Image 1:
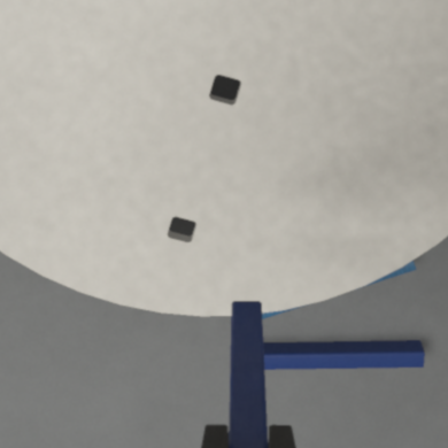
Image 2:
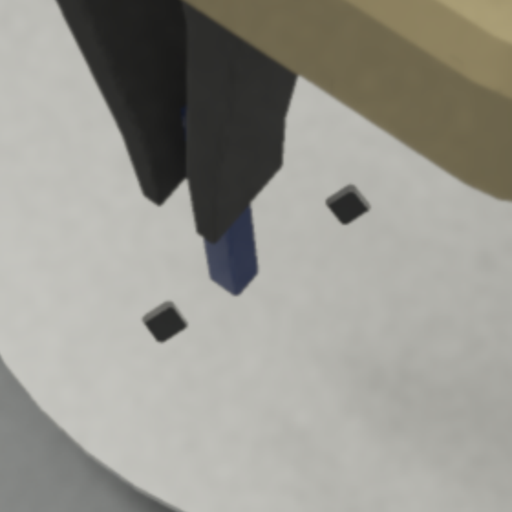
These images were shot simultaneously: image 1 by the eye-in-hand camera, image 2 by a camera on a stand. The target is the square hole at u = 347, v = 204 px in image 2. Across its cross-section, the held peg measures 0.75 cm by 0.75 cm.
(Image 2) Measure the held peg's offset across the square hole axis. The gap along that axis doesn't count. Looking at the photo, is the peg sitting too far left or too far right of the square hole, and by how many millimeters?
Too far left, 24.5 mm

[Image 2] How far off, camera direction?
35.4 mm too close to the camera.

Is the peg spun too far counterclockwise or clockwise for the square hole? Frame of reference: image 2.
Counterclockwise

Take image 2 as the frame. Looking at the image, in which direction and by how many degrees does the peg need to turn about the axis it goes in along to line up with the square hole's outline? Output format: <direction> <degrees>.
clockwise 17

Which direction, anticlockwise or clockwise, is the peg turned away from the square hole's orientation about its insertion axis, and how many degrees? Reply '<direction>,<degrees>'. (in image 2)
anticlockwise,17
